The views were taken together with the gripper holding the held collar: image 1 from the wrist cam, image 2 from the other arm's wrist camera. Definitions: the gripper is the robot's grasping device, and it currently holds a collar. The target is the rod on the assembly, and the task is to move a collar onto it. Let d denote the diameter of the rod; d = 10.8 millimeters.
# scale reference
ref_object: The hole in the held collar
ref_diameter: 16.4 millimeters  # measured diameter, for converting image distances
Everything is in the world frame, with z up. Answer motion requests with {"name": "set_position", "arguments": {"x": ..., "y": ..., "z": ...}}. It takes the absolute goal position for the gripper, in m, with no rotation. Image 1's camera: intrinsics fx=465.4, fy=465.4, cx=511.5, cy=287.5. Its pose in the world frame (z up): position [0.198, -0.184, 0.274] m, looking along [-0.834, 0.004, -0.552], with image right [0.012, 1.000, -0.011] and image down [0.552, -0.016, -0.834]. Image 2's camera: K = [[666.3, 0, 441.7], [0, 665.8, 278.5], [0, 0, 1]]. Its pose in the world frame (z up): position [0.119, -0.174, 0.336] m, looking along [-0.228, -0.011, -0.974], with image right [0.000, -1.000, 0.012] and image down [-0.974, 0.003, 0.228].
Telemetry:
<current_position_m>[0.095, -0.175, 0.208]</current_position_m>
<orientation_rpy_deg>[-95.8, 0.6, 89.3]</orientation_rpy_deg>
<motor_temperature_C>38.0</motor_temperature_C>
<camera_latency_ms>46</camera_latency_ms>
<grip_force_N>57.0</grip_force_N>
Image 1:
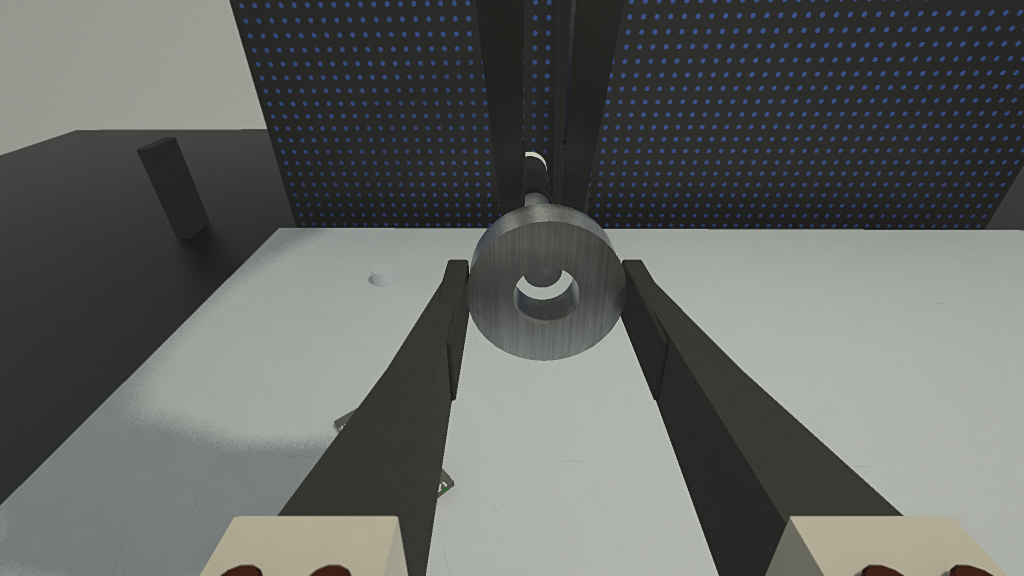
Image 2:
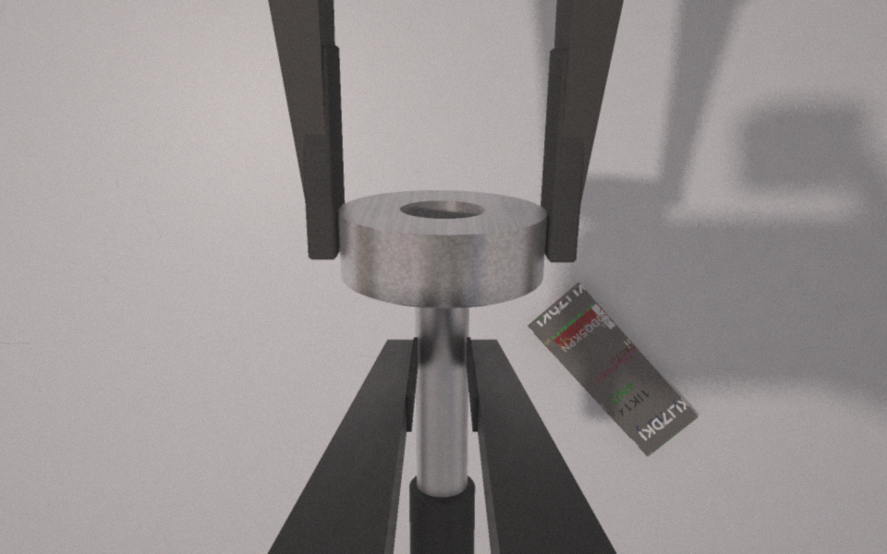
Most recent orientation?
[-95.8, 0.6, 89.3]
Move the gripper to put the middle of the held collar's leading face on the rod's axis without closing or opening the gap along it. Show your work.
Now at [0.095, -0.175, 0.208]
Move by [0.000, 0.000, -0.001]
x: 0.095 + 0.000 = 0.095
y: -0.175 + 0.000 = -0.175
z: 0.208 - 0.001 = 0.207
Answer: {"name": "set_position", "arguments": {"x": 0.095, "y": -0.175, "z": 0.207}}
